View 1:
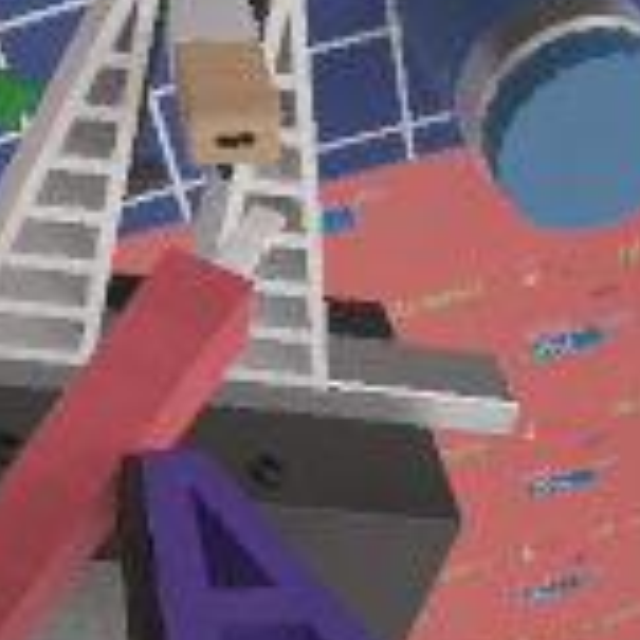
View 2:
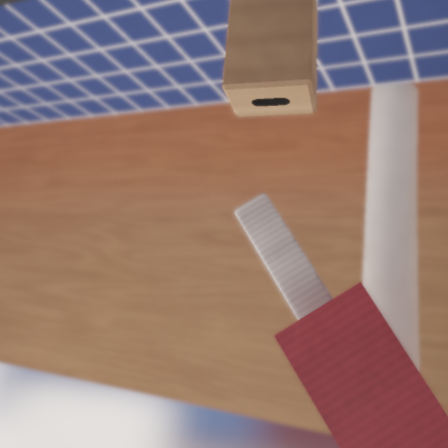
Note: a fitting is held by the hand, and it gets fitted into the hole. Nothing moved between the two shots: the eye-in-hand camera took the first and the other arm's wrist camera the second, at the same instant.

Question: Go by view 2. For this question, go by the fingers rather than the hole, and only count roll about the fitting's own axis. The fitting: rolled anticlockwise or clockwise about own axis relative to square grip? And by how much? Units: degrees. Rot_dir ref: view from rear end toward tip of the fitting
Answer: anticlockwise, 2°
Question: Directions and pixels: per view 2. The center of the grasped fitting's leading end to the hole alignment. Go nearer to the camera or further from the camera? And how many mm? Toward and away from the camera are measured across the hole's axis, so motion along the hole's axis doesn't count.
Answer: nearer, 0.2 mm
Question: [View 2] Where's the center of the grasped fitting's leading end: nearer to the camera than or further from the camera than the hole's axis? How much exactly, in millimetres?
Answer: further, 0.2 mm
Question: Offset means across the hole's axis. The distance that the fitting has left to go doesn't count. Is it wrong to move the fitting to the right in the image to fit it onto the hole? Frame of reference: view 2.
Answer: No
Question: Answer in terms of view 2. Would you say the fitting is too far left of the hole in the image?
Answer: Yes
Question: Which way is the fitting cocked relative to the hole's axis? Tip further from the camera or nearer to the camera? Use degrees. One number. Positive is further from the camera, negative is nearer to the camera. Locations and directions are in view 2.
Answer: 9
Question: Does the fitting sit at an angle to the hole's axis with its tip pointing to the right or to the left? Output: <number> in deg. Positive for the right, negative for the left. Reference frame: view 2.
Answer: -32
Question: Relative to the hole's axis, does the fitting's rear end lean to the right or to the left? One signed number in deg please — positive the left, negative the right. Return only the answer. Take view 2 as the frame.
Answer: -32
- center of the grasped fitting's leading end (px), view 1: x=268, y=213
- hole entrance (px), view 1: x=235, y=140
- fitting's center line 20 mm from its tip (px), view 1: x=169, y=350
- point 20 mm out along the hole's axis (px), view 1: x=266, y=275
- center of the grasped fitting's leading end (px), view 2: x=250, y=203
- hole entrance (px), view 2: x=270, y=102
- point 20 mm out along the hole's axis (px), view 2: x=260, y=291
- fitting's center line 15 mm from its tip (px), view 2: x=334, y=340
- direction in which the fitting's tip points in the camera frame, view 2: [-0.48, -0.76, 0.43]
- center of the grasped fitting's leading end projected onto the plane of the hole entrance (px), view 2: x=256, y=102
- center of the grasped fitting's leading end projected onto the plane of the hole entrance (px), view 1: x=250, y=140
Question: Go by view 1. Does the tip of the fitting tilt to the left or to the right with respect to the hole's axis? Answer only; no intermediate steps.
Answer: right
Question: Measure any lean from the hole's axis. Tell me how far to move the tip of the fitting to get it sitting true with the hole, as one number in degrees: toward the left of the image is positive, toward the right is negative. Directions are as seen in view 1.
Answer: 33°
